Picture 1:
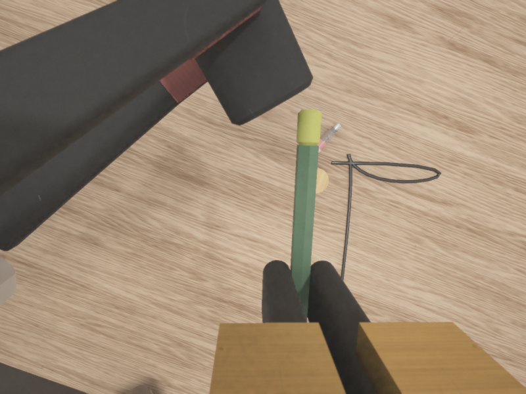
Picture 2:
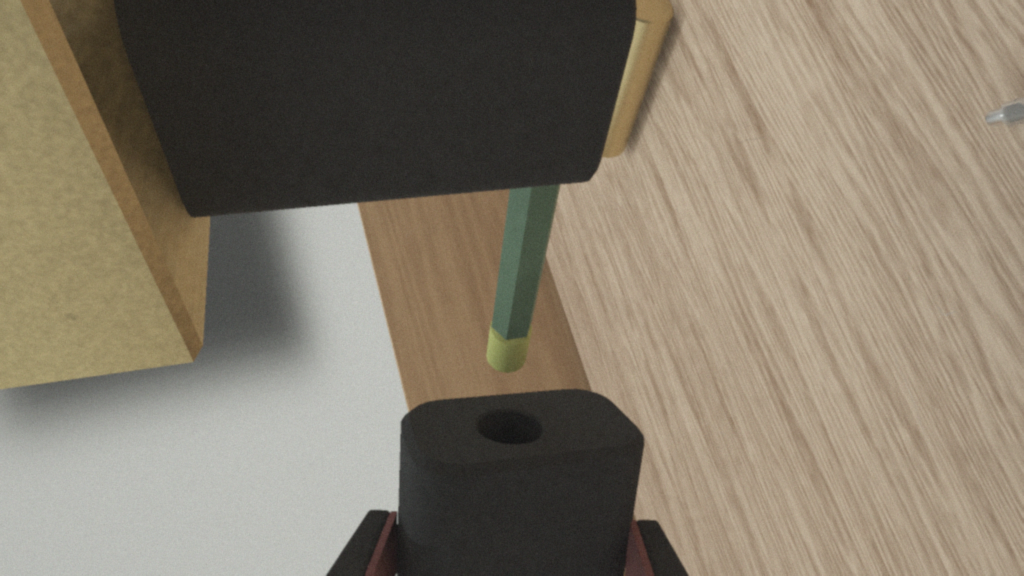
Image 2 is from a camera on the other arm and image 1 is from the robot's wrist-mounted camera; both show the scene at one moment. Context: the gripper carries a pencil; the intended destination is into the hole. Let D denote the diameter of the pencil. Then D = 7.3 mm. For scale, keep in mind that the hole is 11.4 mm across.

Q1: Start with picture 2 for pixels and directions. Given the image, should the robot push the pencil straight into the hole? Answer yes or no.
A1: No. Tilt the pencil's back end 3° left and 32° to the far side, pivoting on its leading end. Move the pencil 1.8 mm right and 11.0 mm to the near side. Then push it straight in.
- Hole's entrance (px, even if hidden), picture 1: (267, 105)
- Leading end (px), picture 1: (309, 110)
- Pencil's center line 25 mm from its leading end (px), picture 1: (305, 189)
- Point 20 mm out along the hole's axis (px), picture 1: (297, 163)
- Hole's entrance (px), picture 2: (510, 425)
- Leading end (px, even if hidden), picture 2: (505, 359)
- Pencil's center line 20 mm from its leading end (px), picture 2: (517, 289)
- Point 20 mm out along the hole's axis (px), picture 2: (519, 316)
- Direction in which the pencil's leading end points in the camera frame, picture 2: [-0.10, 0.65, 0.75]
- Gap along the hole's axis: 7.5 mm
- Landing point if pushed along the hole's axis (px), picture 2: (502, 395)
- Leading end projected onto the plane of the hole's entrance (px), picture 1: (299, 87)
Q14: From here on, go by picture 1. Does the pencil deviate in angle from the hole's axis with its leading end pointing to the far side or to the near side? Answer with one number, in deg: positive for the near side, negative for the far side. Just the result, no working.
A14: -13
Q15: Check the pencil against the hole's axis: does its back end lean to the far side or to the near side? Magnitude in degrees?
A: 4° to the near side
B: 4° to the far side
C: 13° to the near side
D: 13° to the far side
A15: C
